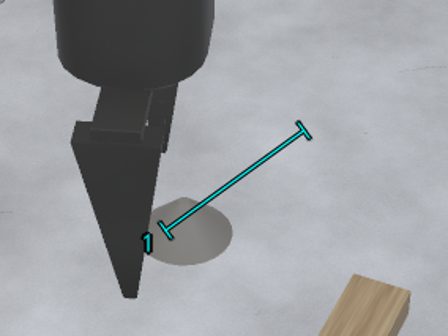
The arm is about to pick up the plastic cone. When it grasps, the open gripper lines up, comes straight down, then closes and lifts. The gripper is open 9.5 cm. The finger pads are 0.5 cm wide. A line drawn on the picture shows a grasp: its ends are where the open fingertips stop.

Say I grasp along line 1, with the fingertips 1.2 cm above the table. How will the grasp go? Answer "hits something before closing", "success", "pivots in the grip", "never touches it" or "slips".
slips
